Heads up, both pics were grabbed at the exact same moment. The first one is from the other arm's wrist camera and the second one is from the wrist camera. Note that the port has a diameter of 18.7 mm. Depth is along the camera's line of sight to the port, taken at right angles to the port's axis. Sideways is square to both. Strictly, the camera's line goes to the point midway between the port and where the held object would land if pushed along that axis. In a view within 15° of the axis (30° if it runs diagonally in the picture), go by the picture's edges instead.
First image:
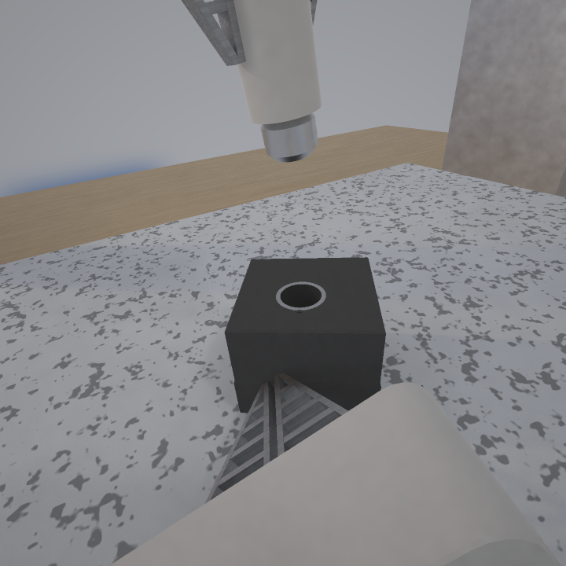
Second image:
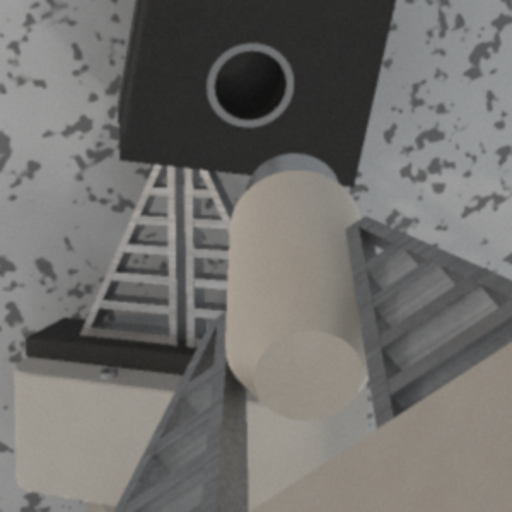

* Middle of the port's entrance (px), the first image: (300, 295)
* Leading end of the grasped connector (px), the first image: (293, 155)
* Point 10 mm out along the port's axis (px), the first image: (299, 276)
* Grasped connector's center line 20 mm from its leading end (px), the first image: (282, 91)
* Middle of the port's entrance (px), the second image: (250, 85)
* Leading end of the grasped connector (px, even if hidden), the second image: (292, 189)
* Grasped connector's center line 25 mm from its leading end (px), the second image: (298, 264)
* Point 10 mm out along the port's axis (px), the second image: (256, 97)
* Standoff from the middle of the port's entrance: 60.8 mm
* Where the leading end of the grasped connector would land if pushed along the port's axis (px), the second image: (249, 93)
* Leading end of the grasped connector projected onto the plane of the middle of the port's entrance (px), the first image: (300, 298)
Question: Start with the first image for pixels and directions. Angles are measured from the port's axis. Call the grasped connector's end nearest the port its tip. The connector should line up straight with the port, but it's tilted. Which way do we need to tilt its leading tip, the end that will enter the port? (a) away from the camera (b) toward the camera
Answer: b
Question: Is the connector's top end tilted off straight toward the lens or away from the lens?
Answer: Toward the lens, 7 degrees.
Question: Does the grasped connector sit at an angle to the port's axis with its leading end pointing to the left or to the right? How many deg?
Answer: 7° right
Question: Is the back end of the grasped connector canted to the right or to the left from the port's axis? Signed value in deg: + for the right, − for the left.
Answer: -7
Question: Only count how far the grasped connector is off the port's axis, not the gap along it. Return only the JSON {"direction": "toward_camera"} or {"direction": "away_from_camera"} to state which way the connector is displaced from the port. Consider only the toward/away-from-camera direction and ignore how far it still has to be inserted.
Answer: {"direction": "toward_camera"}
